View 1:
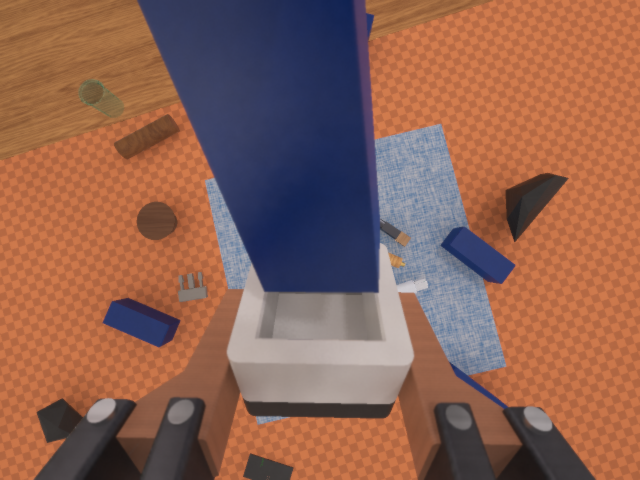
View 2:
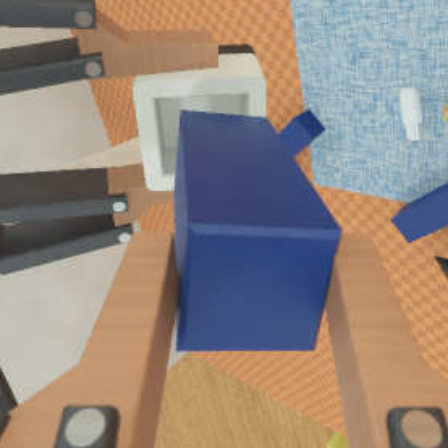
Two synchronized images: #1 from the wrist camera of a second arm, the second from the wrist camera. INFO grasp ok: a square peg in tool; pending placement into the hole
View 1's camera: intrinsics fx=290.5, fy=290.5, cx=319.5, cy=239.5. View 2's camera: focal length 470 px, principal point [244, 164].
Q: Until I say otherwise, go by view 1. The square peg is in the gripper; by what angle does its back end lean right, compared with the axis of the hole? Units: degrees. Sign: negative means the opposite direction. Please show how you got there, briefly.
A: Tip at [328, 256]
50 mm back along its center line: [279, 34]
If it were straight, that would be at [338, 28]
The difference has a component of 59.5 px left
At about 6.06 px/mm, that's 59.5 / 6.06 = 9.8 mm
Its back end leans asin(9.8 / 50) = 11° that way, so its tip points right
Answer: -11
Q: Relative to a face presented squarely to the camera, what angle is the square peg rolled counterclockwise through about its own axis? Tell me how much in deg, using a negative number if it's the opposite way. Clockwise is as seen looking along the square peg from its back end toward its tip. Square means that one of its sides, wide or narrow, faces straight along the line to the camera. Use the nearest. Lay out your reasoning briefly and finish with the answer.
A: Across its tip, its midline runs from [284, 257] to [375, 255]
Square to the camera, that would run from [283, 266] to [373, 246]
So it's rolled about 17° clockwise
Answer: -17
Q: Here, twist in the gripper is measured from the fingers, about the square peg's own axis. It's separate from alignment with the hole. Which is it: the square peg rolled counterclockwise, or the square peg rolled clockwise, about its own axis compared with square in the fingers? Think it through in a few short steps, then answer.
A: Across its tip, its midline runs from [284, 257] to [375, 255]
Square in the fingers, that would run from [283, 261] to [374, 251]
So it's rolled about 7° clockwise
Answer: Clockwise
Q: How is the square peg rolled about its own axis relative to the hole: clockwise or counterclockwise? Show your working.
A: Across its tip, its midline runs from [284, 257] to [375, 255]
Matched to the hole, that would run from [283, 262] to [374, 250]
So it's rolled about 9° clockwise
Answer: Clockwise
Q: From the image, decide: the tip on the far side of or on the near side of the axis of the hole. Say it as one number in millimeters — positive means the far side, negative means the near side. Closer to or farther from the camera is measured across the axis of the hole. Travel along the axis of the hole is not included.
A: 4.8
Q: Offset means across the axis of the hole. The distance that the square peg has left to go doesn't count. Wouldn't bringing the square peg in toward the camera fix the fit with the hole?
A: Yes
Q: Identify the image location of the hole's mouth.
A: [321, 290]
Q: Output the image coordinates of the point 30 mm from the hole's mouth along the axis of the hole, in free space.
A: [323, 194]
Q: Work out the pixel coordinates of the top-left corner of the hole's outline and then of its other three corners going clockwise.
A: [274, 253], [368, 255], [383, 338], [258, 336]
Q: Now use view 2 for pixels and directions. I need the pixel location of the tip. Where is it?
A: [219, 153]
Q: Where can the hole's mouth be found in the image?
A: [203, 137]
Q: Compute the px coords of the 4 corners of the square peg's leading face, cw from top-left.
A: [184, 112], [262, 119], [251, 189], [177, 185]
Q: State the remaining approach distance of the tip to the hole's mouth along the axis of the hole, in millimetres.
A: 8.1 mm
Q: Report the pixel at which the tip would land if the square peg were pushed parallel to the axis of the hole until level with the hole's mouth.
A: [217, 140]
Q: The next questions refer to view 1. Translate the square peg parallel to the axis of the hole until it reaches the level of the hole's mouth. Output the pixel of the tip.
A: [327, 277]
